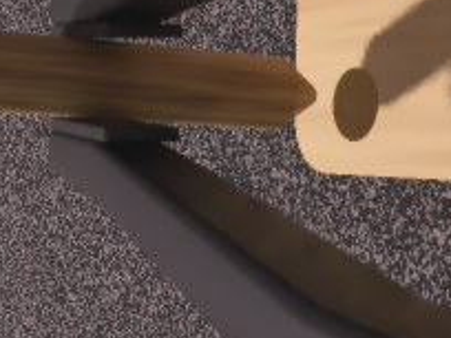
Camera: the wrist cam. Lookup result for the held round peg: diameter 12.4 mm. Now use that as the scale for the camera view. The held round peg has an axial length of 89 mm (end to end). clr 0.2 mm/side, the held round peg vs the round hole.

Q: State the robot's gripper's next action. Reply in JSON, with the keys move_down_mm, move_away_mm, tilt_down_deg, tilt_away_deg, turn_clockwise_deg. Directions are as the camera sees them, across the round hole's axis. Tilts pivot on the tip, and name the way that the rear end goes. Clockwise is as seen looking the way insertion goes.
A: {"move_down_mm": 1.2, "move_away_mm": -2.8, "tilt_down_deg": 2, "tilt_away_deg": 5, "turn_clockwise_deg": 0}
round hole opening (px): [354, 104]
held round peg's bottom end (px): [311, 95]
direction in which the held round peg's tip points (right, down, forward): [0.93, 0.05, 0.37]
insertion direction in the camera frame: [0.96, 0.02, 0.29]
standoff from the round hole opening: 6.7 mm
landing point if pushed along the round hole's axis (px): [345, 96]
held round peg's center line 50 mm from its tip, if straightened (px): [36, 86]
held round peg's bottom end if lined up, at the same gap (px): [320, 103]
